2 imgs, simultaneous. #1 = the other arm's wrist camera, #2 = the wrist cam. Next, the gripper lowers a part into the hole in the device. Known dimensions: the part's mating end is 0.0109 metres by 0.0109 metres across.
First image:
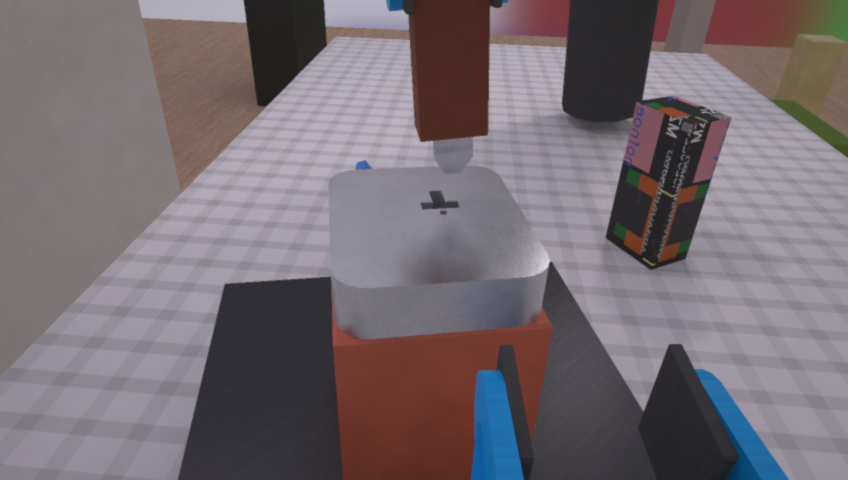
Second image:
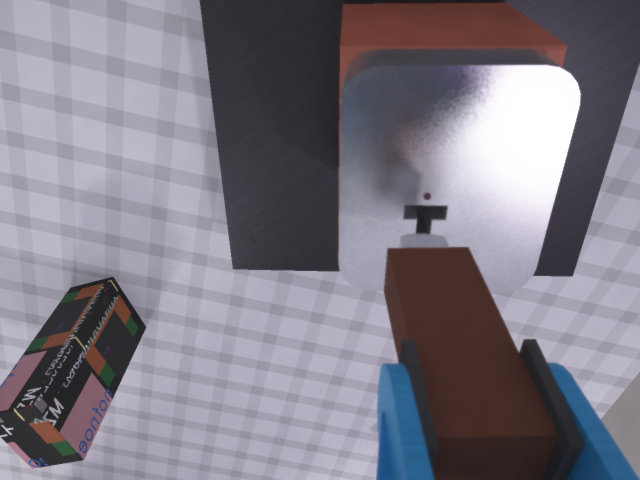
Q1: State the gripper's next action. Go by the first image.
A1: Tilt the part's tail end 4° right, pivoting on its leading end. Shift the part 3.5 mm left. Then slide it straight in.
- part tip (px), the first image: (451, 169)
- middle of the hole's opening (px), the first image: (438, 199)
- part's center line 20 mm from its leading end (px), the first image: (449, 105)
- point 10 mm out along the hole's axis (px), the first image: (439, 169)
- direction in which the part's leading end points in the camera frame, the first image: [0.05, 0.84, 0.54]
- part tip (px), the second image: (415, 241)
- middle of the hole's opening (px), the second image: (424, 223)
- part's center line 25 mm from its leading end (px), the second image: (435, 302)
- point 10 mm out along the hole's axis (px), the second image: (428, 243)
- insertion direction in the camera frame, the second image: [0.06, -0.55, 0.83]
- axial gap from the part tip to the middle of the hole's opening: 10.1 mm
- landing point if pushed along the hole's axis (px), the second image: (411, 221)
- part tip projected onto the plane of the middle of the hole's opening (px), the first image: (449, 199)

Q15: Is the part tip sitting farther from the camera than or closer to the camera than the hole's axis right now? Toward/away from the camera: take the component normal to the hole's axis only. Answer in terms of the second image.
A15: closer

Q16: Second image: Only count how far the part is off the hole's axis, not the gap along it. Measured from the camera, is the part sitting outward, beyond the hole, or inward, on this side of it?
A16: Inward
